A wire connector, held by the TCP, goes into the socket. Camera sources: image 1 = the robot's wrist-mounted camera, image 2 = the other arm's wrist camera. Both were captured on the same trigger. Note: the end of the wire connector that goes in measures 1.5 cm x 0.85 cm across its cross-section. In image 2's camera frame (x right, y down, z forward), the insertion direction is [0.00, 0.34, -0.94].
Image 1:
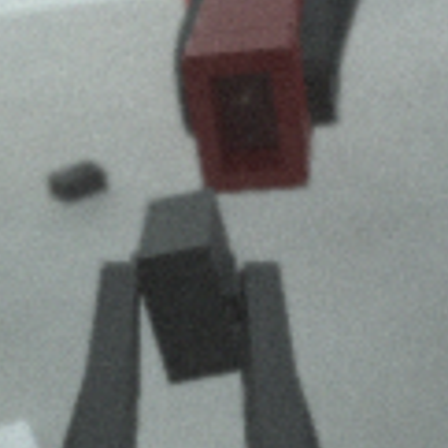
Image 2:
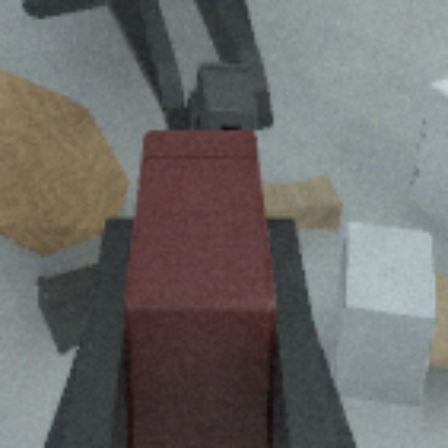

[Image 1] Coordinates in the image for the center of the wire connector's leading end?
(196, 245)
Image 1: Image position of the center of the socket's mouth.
(246, 123)
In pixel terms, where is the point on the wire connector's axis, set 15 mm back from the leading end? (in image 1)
(188, 308)
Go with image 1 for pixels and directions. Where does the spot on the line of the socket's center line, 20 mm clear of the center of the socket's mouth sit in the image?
(231, 192)
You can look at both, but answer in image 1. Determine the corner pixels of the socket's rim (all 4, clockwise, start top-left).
(206, 76), (270, 70), (284, 169), (223, 173)
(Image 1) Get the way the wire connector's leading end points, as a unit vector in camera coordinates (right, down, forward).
[0.07, -0.30, 0.95]
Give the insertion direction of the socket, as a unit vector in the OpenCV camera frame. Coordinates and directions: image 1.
[0.15, -0.36, 0.92]
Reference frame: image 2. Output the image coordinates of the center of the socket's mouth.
(200, 200)
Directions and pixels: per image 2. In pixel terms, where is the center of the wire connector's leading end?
(228, 148)
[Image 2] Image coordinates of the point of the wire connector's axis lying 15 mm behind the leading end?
(218, 106)
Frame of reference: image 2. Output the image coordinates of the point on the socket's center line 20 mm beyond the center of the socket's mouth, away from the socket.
(200, 136)
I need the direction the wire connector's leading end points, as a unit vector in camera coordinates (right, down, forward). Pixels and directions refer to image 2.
[0.09, 0.40, -0.91]
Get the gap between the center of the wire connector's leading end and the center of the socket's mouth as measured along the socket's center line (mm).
24.5 mm
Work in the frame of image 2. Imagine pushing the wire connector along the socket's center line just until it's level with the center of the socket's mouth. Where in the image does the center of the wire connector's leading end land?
(232, 227)
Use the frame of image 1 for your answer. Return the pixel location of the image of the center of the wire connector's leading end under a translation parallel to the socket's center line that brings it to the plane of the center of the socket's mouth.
(218, 154)
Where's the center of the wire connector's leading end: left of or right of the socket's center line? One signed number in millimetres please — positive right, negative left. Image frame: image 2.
4.6
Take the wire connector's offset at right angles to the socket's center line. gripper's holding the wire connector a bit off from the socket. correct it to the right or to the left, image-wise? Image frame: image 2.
to the left
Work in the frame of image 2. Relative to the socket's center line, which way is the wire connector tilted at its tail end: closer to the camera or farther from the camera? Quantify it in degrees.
closer, 4 degrees
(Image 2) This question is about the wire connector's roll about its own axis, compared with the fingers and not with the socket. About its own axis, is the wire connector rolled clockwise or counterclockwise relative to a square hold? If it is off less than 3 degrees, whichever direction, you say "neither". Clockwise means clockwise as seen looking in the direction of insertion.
counterclockwise
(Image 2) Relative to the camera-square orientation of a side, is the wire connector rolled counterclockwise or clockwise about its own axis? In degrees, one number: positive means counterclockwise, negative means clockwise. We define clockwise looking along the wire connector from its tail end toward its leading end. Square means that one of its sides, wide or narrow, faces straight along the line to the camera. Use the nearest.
18
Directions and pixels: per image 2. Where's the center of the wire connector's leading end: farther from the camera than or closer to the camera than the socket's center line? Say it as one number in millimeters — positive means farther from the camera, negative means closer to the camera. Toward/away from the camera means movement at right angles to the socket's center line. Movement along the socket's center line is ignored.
4.8
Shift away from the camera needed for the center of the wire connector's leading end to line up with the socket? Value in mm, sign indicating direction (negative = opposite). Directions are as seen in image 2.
-4.8
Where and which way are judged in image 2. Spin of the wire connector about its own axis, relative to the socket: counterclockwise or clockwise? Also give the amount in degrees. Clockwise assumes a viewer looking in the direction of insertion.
counterclockwise, 6 degrees
